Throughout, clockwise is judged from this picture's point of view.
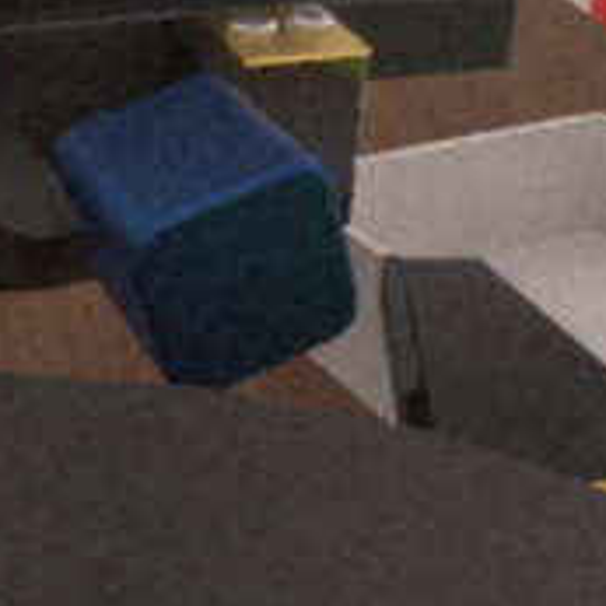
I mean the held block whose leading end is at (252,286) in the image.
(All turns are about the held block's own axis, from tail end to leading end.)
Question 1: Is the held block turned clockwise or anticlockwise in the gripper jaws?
anticlockwise
